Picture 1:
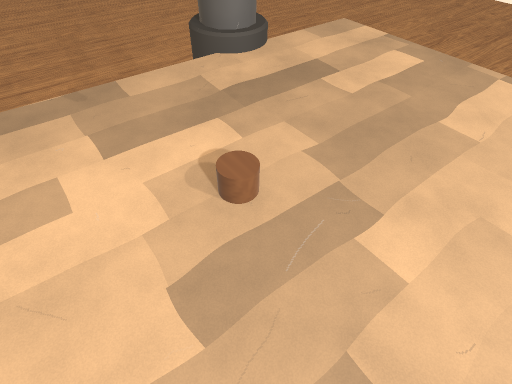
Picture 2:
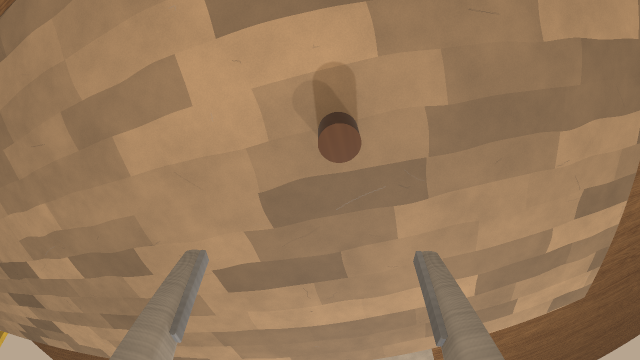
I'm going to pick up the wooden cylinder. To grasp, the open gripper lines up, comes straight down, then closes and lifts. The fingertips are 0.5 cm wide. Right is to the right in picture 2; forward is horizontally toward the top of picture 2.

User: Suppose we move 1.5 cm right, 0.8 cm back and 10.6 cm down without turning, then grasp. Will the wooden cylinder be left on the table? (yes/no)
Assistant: no

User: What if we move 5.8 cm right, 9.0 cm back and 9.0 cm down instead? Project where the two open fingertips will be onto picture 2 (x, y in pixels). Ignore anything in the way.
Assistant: (351, 255) and (438, 252)

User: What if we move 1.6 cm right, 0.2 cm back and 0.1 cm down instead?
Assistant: (258, 259) and (458, 255)

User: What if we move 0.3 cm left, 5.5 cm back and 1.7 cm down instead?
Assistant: (238, 309) and (377, 311)

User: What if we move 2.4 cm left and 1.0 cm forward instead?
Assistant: (135, 227) and (338, 233)

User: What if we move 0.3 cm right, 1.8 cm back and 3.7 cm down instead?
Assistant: (246, 226) and (394, 226)

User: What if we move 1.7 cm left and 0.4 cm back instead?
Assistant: (166, 260) and (359, 267)

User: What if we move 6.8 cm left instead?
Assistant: (61, 239) and (201, 253)

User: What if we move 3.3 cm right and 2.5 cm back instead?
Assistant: (311, 305) and (479, 295)
